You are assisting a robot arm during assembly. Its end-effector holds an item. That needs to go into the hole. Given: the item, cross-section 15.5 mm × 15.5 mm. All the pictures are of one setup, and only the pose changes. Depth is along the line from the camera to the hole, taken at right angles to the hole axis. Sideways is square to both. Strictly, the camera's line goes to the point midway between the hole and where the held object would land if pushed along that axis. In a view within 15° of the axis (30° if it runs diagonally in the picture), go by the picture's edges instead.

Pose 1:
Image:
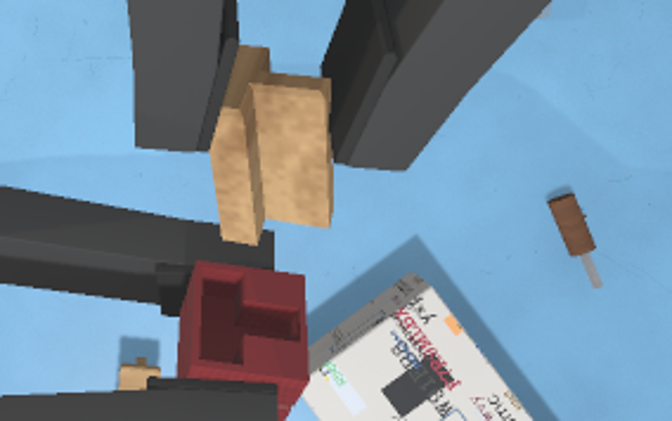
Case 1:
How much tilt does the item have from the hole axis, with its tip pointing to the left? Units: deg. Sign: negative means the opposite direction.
-18

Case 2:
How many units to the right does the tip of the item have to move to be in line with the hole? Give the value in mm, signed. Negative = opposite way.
1.9

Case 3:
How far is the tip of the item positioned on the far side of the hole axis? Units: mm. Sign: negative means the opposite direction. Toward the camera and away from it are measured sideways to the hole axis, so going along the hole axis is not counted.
4.9

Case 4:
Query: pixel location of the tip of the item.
(282, 214)

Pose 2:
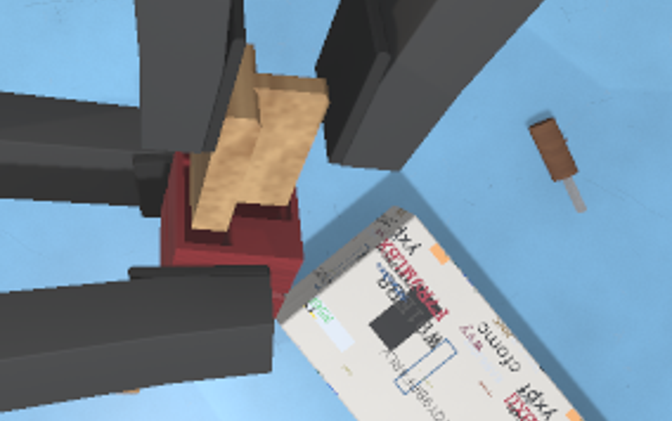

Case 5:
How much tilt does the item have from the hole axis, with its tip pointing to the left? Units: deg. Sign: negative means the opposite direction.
0

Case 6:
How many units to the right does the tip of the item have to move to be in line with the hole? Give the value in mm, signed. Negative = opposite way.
0.4

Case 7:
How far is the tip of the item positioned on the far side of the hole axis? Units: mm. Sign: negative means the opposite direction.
0.1

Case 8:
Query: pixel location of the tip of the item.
(237, 193)

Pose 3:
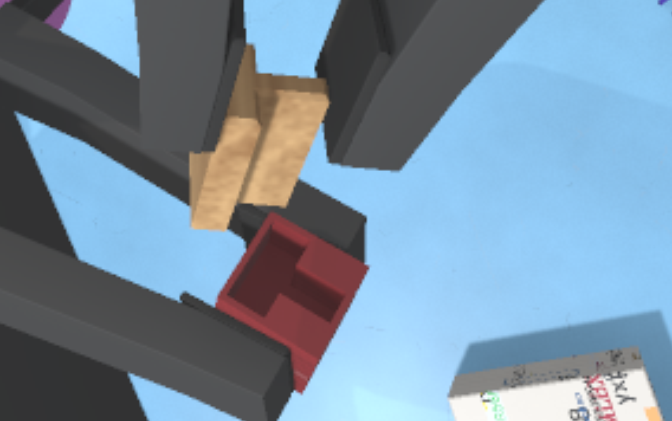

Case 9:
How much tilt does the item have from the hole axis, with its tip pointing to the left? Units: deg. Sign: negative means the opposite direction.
5

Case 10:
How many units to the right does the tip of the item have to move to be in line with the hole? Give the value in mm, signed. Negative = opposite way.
12.8

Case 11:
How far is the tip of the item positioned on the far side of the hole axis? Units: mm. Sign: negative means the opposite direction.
1.9

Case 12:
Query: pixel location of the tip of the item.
(236, 193)

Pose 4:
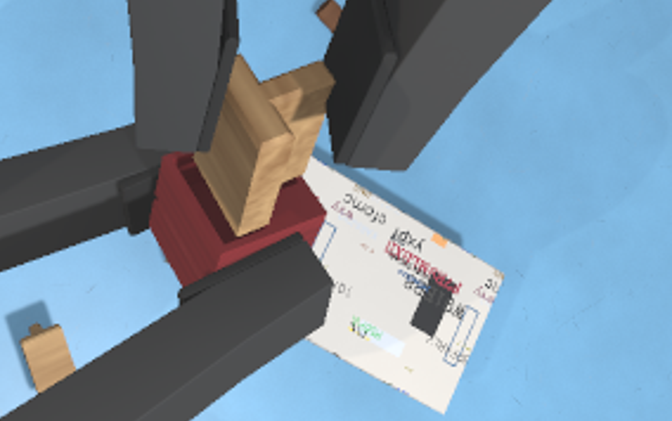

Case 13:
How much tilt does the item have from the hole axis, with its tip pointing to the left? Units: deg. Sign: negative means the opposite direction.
-2

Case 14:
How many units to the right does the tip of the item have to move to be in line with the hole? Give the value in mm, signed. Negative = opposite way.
-1.8

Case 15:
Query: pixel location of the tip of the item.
(255, 181)

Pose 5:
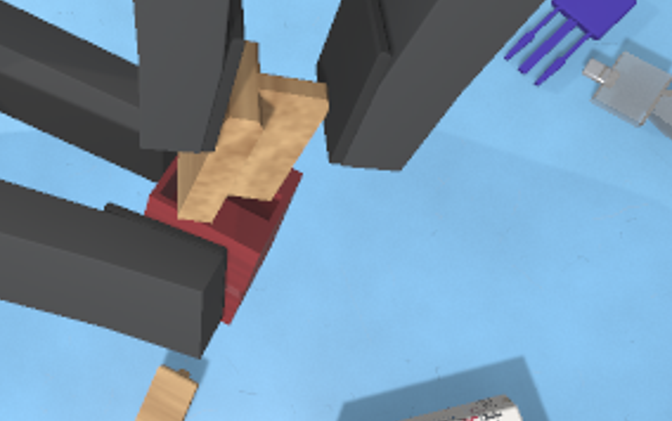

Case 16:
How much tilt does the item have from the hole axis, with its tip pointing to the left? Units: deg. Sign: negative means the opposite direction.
5

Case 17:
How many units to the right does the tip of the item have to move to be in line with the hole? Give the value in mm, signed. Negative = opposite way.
0.8

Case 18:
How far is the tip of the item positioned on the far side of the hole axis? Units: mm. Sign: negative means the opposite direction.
-4.0

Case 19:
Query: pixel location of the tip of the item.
(222, 184)

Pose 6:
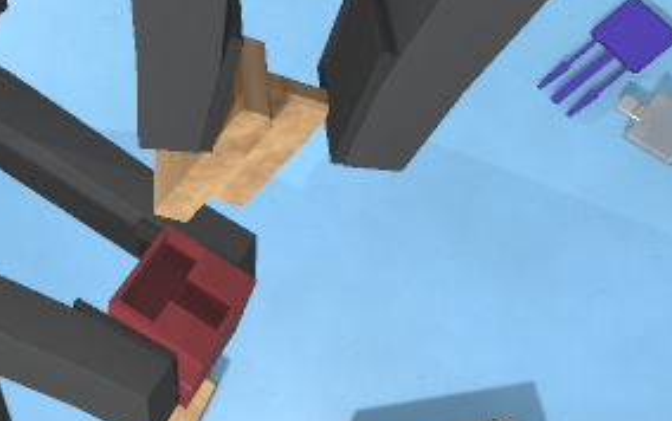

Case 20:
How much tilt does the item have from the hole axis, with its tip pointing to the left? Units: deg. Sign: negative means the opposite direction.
17

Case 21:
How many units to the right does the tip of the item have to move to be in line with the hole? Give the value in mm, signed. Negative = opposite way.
2.9

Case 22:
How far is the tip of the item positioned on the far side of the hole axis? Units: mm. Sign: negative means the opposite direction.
1.8

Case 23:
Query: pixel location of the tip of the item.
(196, 186)

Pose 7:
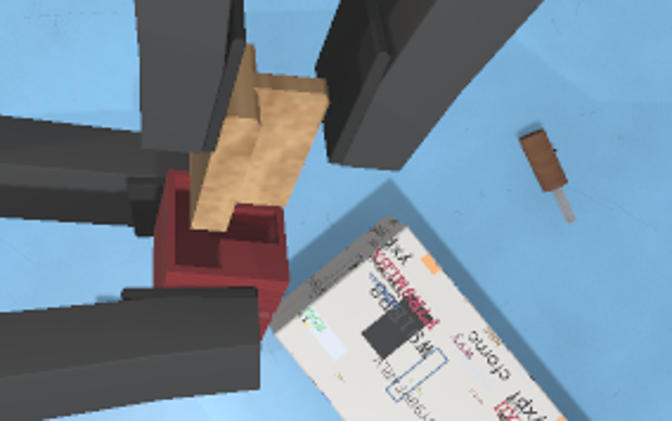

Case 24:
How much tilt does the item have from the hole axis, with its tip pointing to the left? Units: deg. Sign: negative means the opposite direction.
0

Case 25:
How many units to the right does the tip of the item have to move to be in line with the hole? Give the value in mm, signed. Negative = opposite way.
0.0

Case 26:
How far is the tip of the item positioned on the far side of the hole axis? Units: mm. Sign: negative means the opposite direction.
0.0

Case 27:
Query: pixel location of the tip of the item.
(236, 193)

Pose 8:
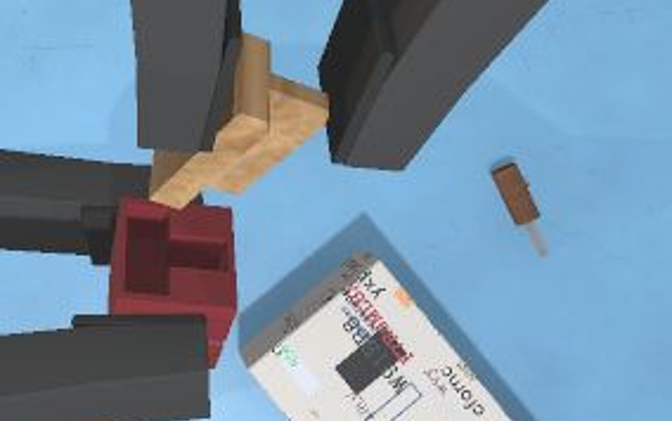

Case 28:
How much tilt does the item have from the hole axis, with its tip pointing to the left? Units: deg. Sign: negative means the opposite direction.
20

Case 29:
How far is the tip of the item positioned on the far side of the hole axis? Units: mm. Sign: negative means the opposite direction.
4.9

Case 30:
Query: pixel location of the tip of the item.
(193, 172)
